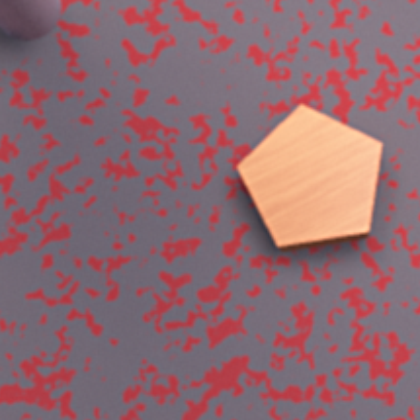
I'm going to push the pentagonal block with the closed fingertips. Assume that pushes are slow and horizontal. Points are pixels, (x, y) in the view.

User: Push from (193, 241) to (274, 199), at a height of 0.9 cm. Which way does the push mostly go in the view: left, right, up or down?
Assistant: right

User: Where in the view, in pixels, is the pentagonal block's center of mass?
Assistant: (314, 182)

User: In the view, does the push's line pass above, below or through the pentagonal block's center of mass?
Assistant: Through it

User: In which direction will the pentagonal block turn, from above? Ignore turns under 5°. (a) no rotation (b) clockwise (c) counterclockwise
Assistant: a
